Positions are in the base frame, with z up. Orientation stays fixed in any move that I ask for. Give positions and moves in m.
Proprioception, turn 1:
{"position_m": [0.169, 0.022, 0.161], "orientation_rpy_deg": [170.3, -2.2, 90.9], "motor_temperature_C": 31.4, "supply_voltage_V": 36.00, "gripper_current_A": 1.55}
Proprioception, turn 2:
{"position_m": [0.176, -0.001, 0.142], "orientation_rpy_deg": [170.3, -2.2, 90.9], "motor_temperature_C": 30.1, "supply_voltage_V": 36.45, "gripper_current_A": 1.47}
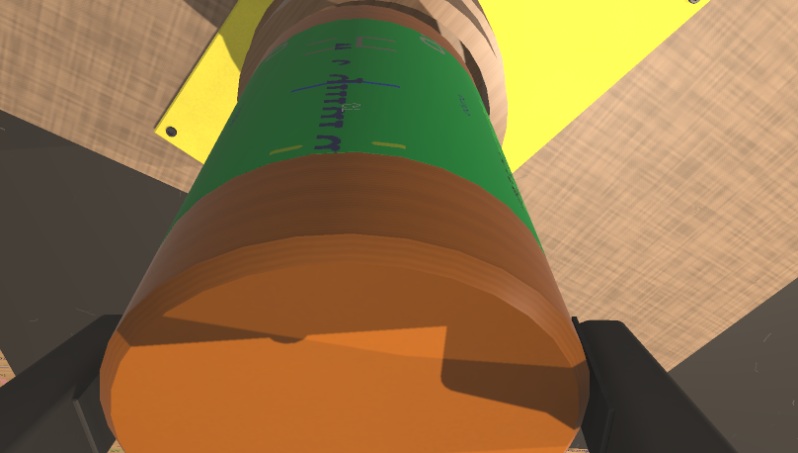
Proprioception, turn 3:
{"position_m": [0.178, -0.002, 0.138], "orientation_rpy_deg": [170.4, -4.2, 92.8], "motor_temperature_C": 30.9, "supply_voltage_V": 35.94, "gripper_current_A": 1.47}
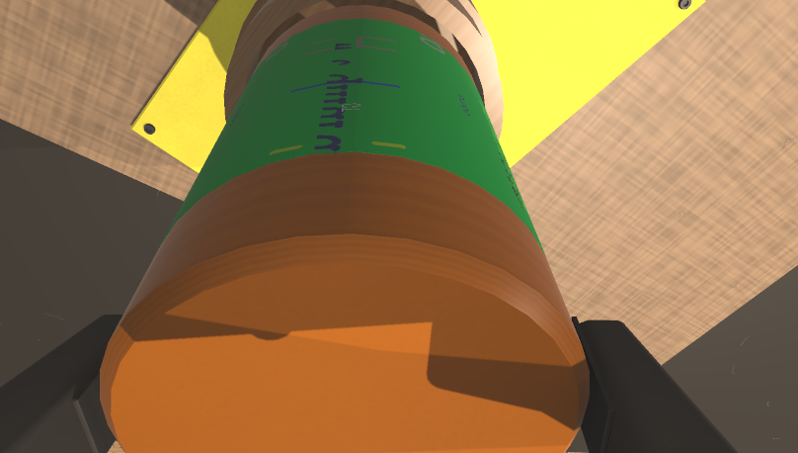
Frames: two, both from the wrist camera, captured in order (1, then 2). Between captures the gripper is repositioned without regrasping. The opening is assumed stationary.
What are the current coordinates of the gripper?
[0.178, -0.002, 0.138]
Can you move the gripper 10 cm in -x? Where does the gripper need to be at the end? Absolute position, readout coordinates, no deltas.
[0.078, -0.002, 0.138]
